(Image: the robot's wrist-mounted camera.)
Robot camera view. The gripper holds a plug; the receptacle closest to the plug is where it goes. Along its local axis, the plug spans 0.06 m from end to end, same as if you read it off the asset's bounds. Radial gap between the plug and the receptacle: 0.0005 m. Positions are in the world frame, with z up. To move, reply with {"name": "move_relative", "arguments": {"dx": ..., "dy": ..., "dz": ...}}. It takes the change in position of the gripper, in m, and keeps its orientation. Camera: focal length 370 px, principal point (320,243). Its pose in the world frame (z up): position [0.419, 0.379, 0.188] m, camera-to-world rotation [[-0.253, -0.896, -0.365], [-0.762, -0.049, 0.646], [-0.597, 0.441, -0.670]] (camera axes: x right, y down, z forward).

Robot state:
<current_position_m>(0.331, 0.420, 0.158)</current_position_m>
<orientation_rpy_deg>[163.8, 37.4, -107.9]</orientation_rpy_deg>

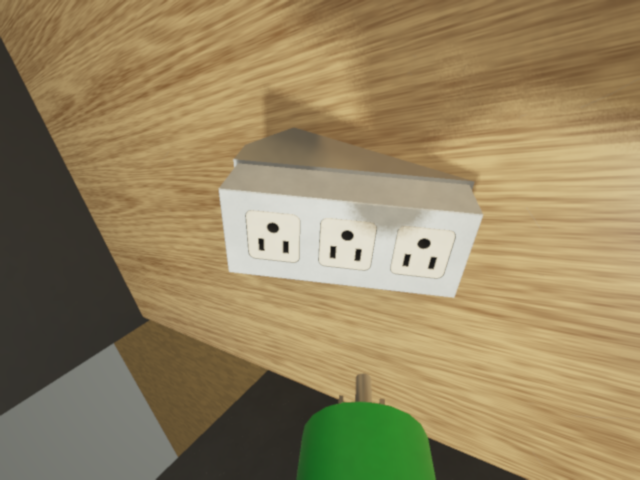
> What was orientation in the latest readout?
[163.8, 37.4, -107.9]
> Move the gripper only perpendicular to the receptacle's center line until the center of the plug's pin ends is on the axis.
{"name": "move_relative", "arguments": {"dx": 0.000, "dy": 0.009, "dz": 0.005}}
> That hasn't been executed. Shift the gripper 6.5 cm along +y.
{"name": "move_relative", "arguments": {"dx": 0.000, "dy": 0.065, "dz": 0.000}}
